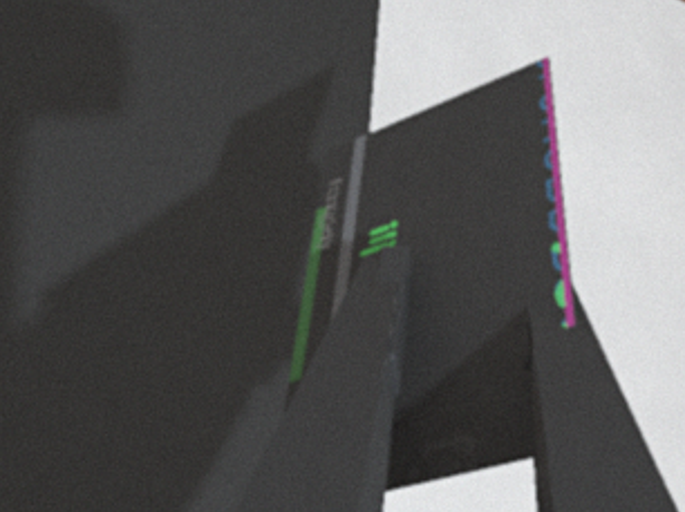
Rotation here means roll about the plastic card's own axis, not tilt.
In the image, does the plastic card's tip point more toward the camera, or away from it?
away
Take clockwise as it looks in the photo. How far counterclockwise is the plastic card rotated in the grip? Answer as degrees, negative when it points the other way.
28
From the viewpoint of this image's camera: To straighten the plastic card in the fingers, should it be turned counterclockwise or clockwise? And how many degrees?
clockwise, 28°
